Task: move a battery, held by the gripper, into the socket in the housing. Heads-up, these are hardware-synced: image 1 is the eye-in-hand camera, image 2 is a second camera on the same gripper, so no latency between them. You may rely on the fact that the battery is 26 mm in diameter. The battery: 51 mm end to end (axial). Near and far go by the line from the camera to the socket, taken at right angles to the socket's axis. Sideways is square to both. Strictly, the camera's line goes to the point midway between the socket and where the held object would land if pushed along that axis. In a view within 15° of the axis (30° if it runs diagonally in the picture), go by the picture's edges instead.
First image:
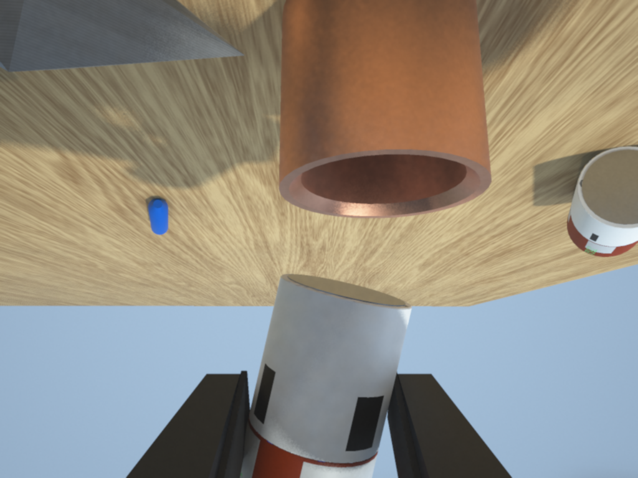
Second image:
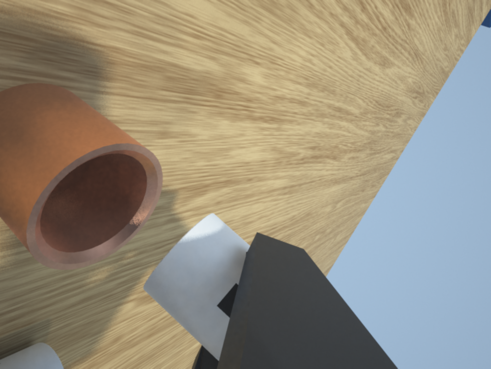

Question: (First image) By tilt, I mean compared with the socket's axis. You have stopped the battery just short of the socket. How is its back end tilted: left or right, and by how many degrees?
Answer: Left, 14°
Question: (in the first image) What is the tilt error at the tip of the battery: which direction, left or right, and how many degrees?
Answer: Right, 14°
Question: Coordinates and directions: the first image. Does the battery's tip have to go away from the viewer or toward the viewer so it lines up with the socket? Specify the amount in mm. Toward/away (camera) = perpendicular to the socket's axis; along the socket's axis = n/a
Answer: 13.3 mm toward
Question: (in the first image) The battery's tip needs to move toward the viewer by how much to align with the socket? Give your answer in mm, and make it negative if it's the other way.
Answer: 13.3
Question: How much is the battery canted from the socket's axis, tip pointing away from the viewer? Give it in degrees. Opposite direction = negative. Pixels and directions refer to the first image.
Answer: -13
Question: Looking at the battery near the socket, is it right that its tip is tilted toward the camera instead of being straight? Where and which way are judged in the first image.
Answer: Yes
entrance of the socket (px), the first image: x=382, y=191
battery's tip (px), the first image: x=346, y=288
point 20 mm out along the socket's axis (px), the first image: x=385, y=307
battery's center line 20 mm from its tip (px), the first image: x=323, y=387
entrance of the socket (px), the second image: x=104, y=209
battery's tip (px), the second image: x=179, y=249
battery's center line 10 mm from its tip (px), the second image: x=207, y=275
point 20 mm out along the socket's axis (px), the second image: x=157, y=258
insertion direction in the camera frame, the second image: [-0.75, -0.52, 0.42]
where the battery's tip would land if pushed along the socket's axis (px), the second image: x=142, y=217
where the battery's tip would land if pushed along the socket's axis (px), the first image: x=345, y=213
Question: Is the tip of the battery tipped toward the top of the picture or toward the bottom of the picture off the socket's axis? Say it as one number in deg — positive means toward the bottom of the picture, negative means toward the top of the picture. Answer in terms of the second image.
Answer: -1
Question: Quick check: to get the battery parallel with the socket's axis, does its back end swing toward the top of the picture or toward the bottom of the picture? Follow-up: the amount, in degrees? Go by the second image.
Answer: 1° up
